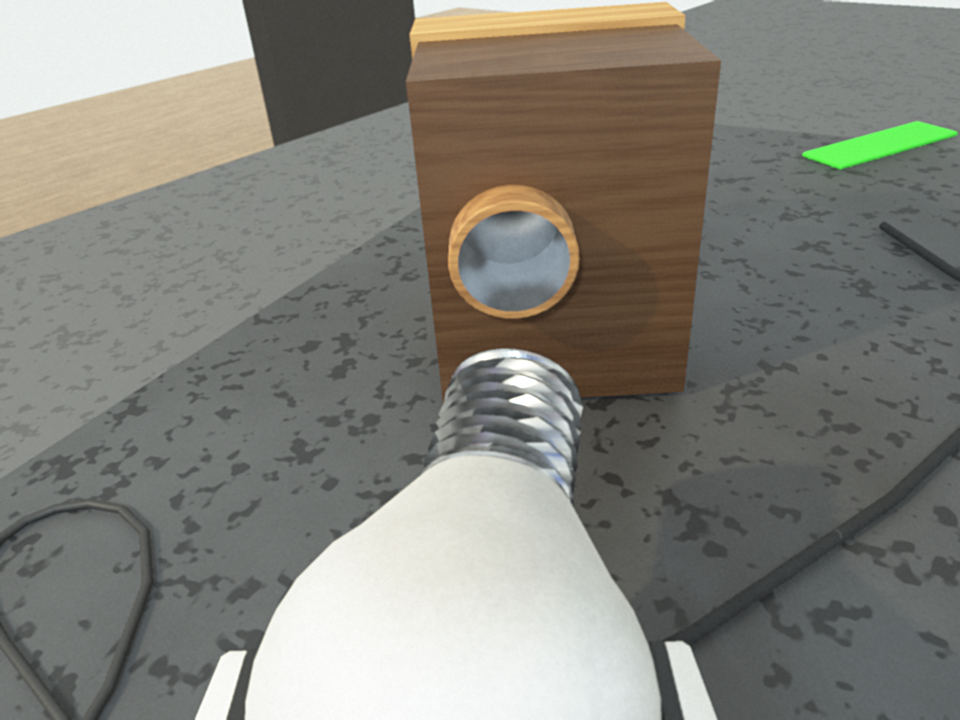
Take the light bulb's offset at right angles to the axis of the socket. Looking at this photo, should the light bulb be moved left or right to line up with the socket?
It should be moved right.
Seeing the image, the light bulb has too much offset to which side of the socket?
The left
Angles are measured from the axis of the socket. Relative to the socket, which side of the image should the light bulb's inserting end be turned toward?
Left
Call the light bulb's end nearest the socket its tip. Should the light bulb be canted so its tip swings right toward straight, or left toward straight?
Left
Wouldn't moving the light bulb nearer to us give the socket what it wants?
Yes
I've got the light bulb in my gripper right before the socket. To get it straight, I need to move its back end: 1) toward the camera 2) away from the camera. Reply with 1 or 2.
1
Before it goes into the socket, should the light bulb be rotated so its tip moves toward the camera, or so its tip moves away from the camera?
It should be rotated so its tip moves away from the camera.
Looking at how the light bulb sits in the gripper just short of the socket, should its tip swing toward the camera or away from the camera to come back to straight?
Its tip should swing 7° away from the camera.
